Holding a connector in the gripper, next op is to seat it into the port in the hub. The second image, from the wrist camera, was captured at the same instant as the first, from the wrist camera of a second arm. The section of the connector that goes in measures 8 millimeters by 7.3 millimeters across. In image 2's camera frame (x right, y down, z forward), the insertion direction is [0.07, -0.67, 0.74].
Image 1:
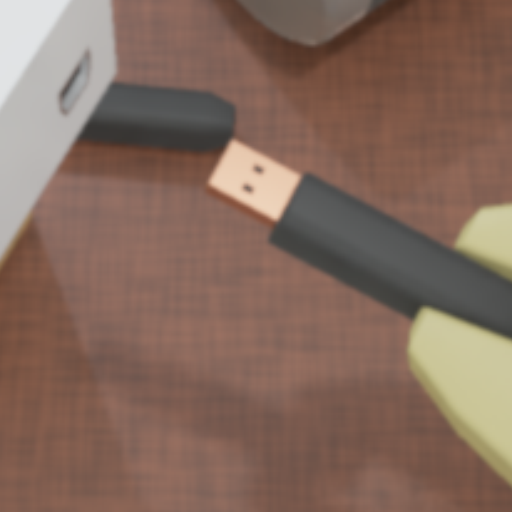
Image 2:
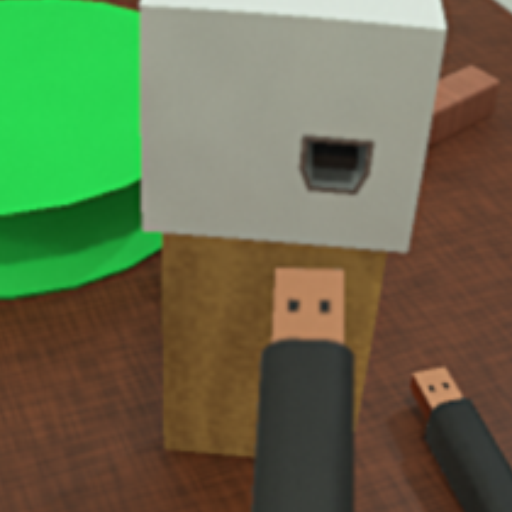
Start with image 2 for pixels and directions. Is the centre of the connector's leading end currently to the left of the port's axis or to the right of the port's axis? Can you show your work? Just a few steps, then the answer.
Tip at (309, 287), port at (335, 165)
Gap along the axis ≈ 26.5 mm
Pushed straight in, it lands at (313, 164)
Its miss has a component of 21.7 px to the left
Scale that way ≈ 7.15 px/mm
Offset = 21.7 / 7.15 = 3.0 mm
=> Left
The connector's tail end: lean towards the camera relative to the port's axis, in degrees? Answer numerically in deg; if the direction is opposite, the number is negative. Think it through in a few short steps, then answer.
Tip at (309, 287)
20 mm back along its center line: (305, 430)
If it were straight, that would be at (304, 409)
The difference has a component of 24.2 px further from the camera
At about 6.28 px/mm, that's 24.2 / 6.28 = 3.9 mm
Its tail end leans asin(3.9 / 20) = 11° that way, so its tip points nearer to the camera
=> -11
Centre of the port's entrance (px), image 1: (75, 85)
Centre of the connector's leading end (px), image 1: (216, 169)
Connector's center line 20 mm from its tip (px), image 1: (331, 231)
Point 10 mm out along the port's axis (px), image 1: (130, 110)
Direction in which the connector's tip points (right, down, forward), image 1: [-0.88, -0.48, 0.06]
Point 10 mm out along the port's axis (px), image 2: (335, 207)
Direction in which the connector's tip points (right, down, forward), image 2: [0.06, -0.80, 0.60]
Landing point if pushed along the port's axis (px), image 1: (65, 100)
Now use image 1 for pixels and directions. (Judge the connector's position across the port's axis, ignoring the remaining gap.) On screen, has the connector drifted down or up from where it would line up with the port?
Down
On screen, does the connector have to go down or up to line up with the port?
Up
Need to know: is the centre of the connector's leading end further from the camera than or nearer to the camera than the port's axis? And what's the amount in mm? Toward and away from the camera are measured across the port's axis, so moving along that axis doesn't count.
Nearer, 1.2 mm
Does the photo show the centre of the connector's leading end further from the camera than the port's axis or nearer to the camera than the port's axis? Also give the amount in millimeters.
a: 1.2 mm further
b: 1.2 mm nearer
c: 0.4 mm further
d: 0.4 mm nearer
b
